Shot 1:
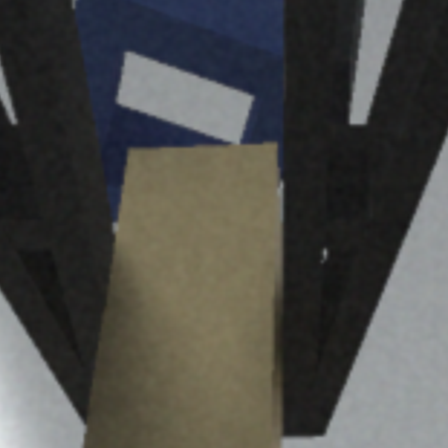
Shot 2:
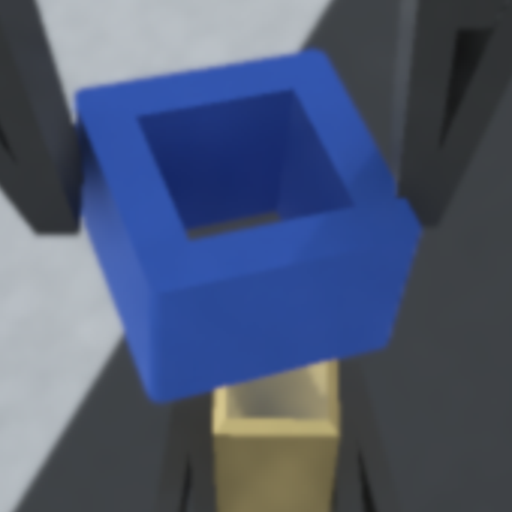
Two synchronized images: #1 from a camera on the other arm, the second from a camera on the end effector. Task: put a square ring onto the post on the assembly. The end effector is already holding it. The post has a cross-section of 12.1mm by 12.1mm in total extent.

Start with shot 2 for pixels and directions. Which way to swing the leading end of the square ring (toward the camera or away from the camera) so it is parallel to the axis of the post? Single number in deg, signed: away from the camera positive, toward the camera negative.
0.5
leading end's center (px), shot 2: (232, 280)
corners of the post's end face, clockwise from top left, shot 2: (227, 335), (325, 337), (328, 419), (225, 418)
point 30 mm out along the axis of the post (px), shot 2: (286, 145)

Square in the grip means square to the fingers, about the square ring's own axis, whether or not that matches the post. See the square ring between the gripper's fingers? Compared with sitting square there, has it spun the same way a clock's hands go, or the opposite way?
It has spun the opposite way to a clock's hands, by 20.5°.

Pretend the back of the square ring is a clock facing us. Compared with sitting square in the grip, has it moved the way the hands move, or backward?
It has moved backward, 20.5°.

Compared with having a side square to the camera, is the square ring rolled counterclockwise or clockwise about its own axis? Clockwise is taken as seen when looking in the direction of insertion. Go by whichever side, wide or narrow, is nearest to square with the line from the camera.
counterclockwise
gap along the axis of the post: 12.6 mm

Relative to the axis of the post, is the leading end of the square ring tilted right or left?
left

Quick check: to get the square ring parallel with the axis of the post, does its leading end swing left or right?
right
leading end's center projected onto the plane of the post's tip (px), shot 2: (234, 364)
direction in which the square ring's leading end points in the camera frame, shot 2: [-0.12, 0.50, 0.86]
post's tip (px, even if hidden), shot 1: (210, 205)
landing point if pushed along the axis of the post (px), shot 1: (164, 222)

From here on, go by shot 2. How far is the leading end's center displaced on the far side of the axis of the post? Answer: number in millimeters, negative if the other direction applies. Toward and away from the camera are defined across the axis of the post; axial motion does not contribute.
1.4

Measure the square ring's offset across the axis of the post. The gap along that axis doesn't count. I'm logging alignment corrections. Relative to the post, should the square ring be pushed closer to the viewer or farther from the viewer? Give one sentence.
It should be pushed closer to the viewer.
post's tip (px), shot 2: (276, 376)

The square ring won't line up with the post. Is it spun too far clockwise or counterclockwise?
It's spun 20.4° too far counterclockwise.
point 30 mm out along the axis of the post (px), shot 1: (224, 31)
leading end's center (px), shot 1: (174, 141)
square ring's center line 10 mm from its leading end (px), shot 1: (187, 85)
